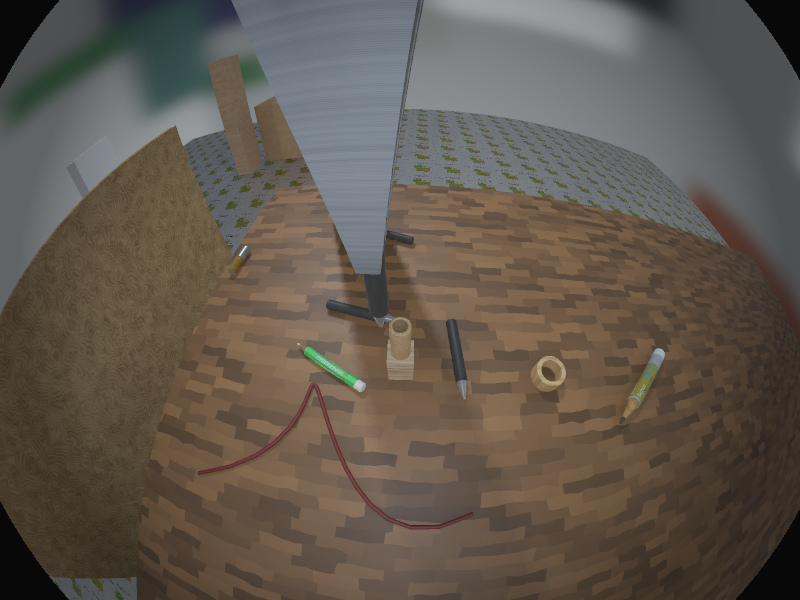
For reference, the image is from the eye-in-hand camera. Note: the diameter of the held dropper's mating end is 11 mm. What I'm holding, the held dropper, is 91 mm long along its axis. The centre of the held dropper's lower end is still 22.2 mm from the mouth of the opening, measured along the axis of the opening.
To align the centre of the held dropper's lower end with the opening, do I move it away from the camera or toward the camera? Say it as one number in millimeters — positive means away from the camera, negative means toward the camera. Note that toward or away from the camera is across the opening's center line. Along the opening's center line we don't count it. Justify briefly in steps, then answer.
Bottom at (381, 325), opening at (400, 326)
Gap along the axis ≈ 22.2 mm
Pushed straight in, it lands at (383, 341)
Its miss has a component of 14.5 px toward the camera
Scale that way ≈ 1.13 px/mm
Offset = 14.5 / 1.13 = 12.8 mm
Final answer: 12.8
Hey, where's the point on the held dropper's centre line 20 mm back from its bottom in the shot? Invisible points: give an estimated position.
(379, 309)
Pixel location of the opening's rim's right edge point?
(408, 325)
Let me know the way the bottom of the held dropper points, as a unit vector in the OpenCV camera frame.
[0.01, 0.61, 0.79]
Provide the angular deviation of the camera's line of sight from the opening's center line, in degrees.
32
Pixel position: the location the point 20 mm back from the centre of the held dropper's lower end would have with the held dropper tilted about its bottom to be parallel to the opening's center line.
(379, 308)
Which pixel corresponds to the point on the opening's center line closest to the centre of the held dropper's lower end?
(400, 309)
